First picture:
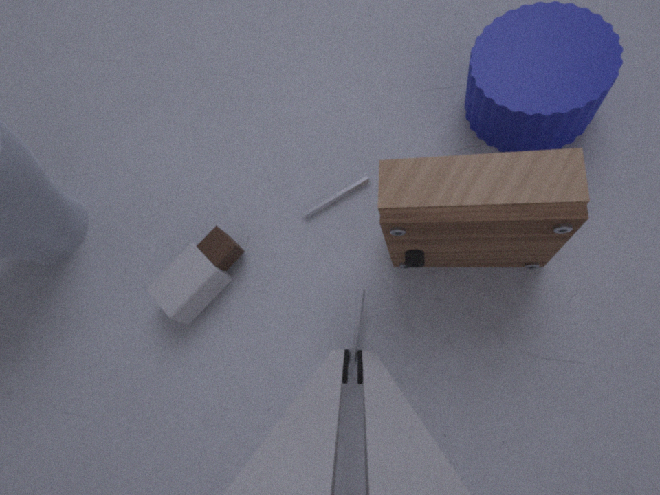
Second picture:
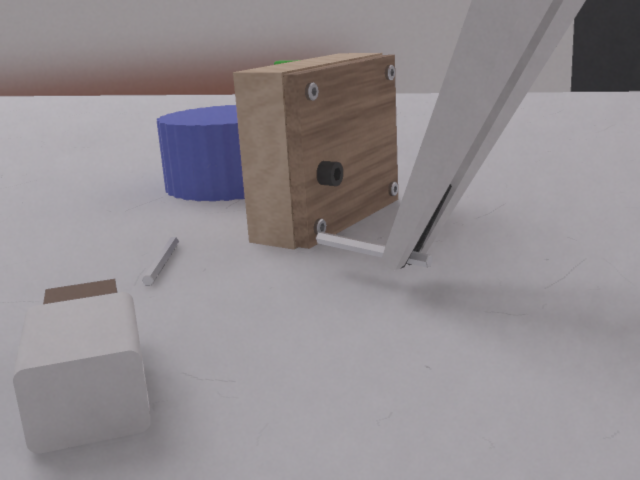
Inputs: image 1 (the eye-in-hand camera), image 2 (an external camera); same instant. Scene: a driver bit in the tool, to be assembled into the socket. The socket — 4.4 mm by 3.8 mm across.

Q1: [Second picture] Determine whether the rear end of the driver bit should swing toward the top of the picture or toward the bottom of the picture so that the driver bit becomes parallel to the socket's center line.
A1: up

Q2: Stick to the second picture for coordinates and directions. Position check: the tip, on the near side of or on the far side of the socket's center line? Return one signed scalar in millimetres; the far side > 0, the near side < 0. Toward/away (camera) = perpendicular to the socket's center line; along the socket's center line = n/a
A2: -17.3

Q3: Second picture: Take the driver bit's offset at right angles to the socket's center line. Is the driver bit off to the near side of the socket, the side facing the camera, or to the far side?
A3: near

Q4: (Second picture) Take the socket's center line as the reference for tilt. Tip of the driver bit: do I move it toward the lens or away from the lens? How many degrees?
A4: Toward the lens, 4°

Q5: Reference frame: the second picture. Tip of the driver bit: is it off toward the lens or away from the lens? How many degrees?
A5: Away from the lens, 4°

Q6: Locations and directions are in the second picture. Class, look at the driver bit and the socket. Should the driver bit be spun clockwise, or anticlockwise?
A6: anticlockwise

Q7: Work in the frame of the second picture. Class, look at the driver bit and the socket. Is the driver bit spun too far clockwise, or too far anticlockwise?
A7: clockwise
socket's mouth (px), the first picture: [414, 265]
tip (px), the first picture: [361, 289]
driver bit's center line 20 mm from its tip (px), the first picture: [355, 337]
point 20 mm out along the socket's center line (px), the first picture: [414, 317]
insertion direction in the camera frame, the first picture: [0.07, -0.95, 0.31]
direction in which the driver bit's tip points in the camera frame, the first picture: [0.15, -0.95, 0.26]
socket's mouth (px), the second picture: [337, 174]
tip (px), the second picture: [319, 237]
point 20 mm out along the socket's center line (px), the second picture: [396, 179]
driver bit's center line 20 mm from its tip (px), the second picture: [379, 250]
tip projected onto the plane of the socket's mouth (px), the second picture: [298, 234]
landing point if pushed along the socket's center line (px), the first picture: [362, 273]

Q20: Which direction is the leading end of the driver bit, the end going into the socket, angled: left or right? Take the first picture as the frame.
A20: right

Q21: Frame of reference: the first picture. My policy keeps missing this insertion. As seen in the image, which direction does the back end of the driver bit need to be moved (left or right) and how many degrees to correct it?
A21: Right, 5 degrees

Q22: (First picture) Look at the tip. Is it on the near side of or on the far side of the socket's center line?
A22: far side

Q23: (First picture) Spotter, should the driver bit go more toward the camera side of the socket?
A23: Yes
